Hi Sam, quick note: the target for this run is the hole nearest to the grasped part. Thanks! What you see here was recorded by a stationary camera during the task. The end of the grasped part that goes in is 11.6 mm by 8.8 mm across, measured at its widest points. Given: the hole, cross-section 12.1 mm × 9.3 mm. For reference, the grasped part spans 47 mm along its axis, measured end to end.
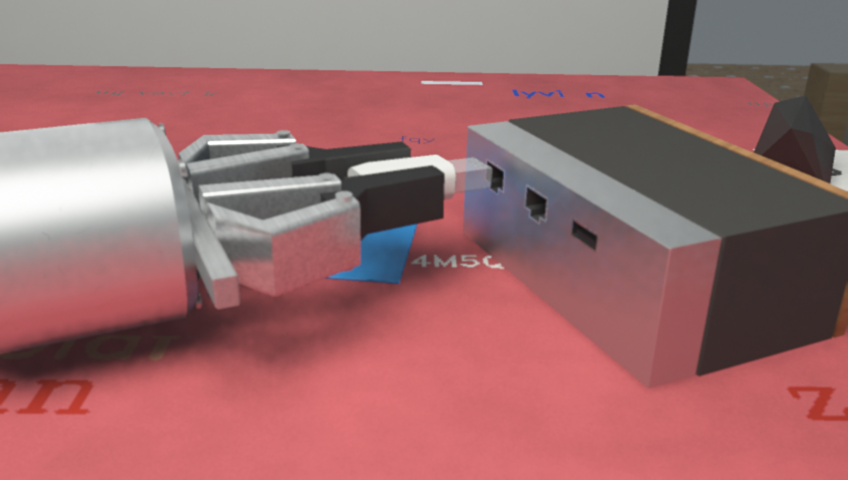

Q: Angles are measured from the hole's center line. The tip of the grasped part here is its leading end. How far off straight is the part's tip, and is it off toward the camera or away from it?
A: 5°, away from the camera

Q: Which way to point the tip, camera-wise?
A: Toward the camera.

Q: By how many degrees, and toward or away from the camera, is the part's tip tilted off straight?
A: 5 degrees, away from the camera.

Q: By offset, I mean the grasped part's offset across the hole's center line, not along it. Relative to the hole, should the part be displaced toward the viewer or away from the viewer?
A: Away from the viewer

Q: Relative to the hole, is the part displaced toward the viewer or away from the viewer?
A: Toward the viewer

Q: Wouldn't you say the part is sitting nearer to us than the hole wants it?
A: Yes

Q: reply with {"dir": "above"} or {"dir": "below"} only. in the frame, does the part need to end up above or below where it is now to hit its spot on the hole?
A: {"dir": "below"}

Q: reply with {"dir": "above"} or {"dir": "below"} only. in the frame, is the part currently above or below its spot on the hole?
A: {"dir": "above"}
